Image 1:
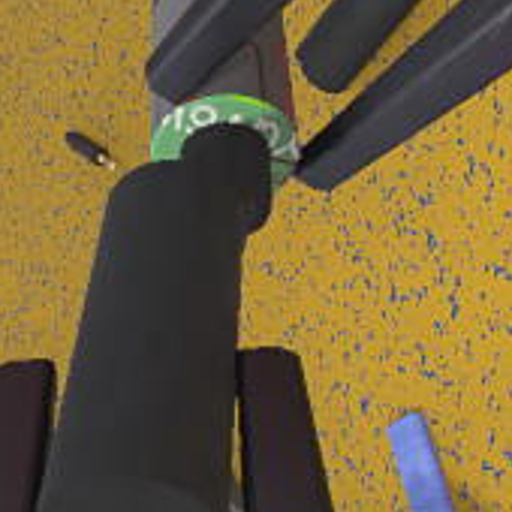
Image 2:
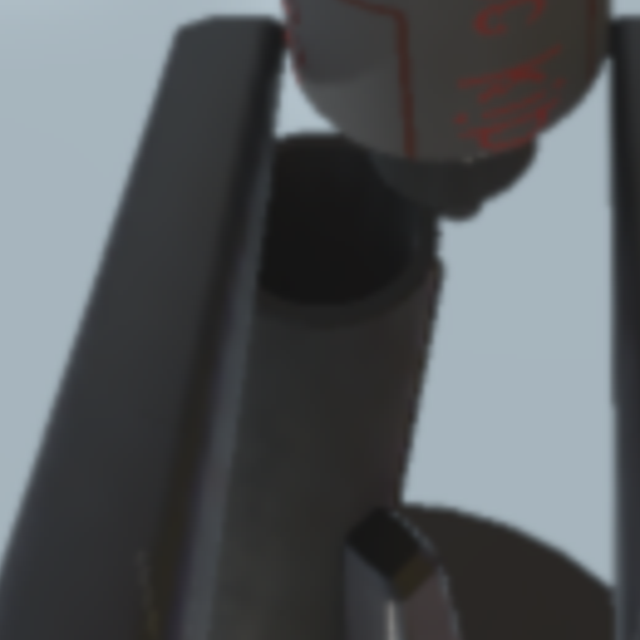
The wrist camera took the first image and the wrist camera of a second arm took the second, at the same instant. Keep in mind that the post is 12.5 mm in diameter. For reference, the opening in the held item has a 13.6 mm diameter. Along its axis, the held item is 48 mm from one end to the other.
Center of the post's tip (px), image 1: (230, 246)
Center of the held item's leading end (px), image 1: (175, 216)
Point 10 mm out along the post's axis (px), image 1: (233, 306)
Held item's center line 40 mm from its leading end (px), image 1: (139, 475)
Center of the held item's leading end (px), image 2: (321, 221)
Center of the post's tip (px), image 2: (458, 199)
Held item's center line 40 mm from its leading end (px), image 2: (281, 541)
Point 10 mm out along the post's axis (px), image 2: (462, 285)
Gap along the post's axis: 0.0014 m
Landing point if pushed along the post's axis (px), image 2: (320, 209)
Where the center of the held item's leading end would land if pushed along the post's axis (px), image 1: (175, 208)
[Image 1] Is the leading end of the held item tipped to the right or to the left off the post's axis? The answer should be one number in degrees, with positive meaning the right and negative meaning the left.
+5
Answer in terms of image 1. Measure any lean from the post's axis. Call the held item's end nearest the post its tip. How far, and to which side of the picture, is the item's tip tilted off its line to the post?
5° to the right
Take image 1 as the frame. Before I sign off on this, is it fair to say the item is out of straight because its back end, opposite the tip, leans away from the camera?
No
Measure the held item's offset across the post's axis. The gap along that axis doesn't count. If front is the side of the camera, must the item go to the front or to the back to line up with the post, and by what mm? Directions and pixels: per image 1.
To the back, 6.7 mm.
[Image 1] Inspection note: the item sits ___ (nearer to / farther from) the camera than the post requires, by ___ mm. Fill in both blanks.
Nearer to, 6.7 mm
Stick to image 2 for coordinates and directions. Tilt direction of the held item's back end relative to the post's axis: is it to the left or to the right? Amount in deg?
Left, 9°
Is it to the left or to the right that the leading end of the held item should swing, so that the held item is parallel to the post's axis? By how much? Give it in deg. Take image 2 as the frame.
Left, 9°
